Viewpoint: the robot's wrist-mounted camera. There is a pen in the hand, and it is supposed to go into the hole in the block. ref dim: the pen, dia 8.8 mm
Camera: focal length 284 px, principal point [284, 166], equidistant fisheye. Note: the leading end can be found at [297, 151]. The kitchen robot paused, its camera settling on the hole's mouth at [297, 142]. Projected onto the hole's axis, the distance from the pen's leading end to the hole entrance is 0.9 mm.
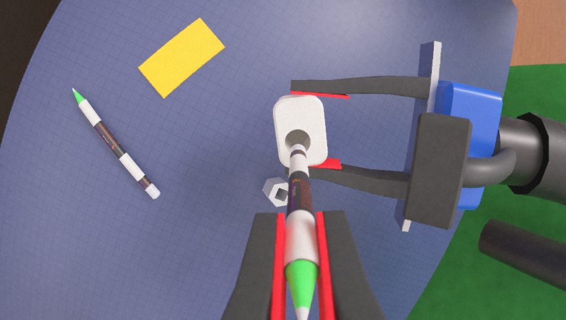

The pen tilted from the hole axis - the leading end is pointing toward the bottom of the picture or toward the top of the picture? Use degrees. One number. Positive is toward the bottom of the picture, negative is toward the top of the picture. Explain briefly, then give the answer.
Leading end at [297, 151]
50 mm back along its center line: [299, 183]
If it were straight, that would be at [299, 182]
The difference has a component of 0.7 px toward the bottom of the picture
At about 2.24 px/mm, that's 0.7 / 2.24 = 0.3 mm
Its back end leans asin(0.3 / 50) = 0° that way
So: 0

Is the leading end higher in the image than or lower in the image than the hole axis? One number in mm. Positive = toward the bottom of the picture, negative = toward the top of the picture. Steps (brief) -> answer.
Leading end at [297, 151], hole at [297, 142]
Gap along the axis ≈ 0.9 mm
Pushed straight in, it lands at [297, 150]
Its miss has a component of 8.5 px toward the bottom of the picture
Scale that way ≈ 1.66 px/mm
Offset = 8.5 / 1.66 = 5.1 mm
So: 5.1

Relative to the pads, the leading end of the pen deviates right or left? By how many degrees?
0°

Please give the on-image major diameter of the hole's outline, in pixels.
26 px

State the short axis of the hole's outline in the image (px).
25 px

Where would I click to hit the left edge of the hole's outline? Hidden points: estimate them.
[284, 141]

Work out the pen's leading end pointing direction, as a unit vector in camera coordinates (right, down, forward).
[0.04, -0.32, 0.95]

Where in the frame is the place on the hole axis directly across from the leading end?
[297, 142]

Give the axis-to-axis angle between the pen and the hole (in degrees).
0°
